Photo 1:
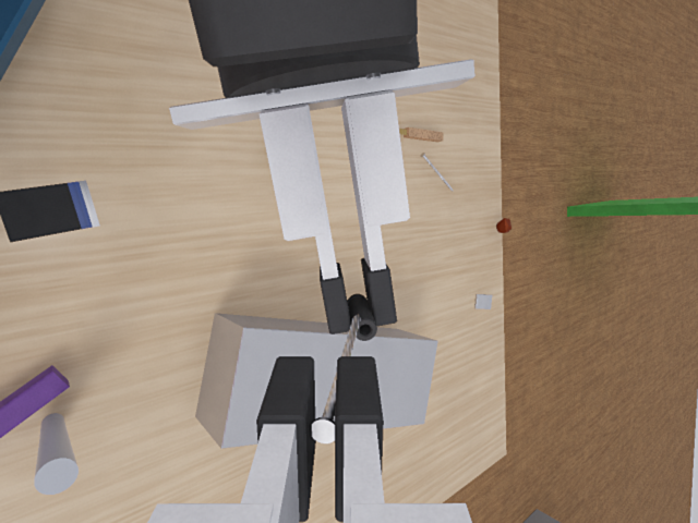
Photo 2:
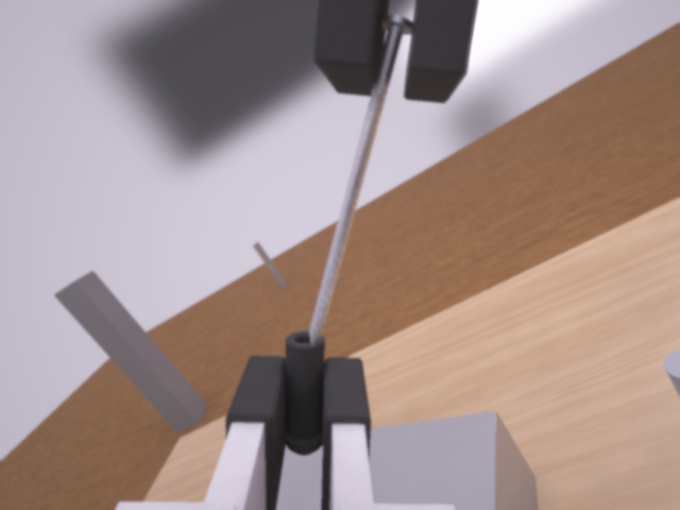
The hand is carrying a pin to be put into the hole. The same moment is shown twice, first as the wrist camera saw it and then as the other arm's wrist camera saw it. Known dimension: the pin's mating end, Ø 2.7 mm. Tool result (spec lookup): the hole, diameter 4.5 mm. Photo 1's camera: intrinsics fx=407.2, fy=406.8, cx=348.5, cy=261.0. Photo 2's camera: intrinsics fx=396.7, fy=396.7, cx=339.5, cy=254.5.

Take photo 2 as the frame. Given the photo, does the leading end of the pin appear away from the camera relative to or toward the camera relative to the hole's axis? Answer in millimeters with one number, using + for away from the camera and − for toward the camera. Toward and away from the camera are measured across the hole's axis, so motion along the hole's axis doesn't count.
-7
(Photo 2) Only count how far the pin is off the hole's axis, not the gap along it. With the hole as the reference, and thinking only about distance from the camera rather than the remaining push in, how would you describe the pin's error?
Closer to the camera than the target
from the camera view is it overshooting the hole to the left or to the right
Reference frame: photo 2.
to the right
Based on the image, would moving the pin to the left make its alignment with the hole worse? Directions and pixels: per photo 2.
No
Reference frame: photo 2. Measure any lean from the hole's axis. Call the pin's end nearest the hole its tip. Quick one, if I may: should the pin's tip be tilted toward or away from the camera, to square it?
Toward
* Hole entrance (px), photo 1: [365, 330]
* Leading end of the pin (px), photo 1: [358, 314]
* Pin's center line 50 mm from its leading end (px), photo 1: [334, 396]
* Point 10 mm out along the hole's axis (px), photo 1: [369, 343]
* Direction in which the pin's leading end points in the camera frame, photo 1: [0.14, -0.27, 0.95]
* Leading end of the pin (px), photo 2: [311, 348]
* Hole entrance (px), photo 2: [305, 338]
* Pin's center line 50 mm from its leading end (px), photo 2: [377, 98]
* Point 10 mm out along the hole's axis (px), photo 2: [305, 295]
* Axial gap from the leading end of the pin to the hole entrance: 1 mm
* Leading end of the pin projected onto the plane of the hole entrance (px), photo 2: [311, 352]
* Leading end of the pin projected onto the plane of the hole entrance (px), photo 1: [357, 313]
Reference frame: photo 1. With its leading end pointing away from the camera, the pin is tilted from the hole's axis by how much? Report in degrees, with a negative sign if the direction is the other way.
4
